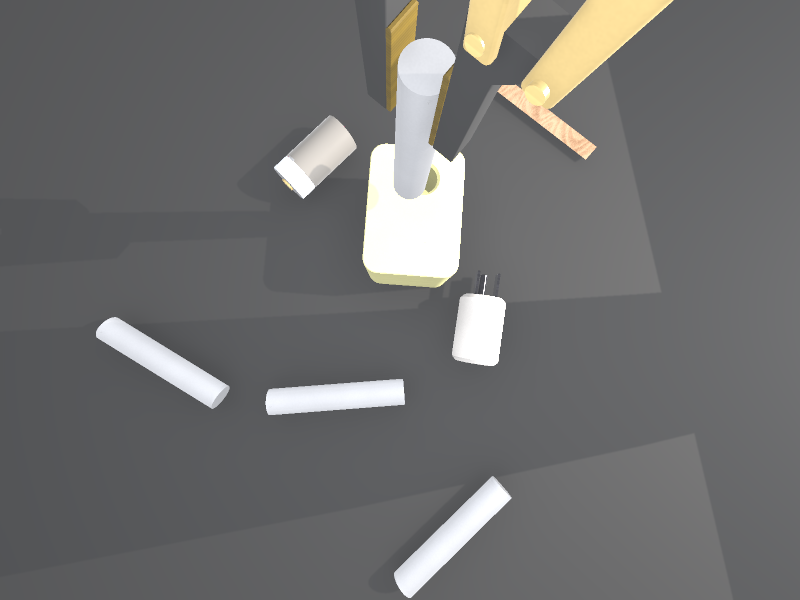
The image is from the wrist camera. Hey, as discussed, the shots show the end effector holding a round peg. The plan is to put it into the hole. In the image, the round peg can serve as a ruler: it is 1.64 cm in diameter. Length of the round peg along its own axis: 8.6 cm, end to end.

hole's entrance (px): (422, 178)
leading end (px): (409, 183)
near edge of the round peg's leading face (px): (407, 199)
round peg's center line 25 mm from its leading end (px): (412, 162)
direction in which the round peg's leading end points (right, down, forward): [-0.03, 0.06, 1.00]
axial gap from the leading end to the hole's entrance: 17.8 mm
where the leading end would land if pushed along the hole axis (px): (408, 195)
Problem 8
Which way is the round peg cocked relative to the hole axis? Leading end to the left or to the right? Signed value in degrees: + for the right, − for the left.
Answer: -1.2
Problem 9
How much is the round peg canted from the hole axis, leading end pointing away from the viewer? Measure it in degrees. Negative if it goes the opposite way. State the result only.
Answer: 0.6
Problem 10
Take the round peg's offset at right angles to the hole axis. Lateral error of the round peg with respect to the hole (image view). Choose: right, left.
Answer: Left
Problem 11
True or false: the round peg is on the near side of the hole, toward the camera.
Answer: True
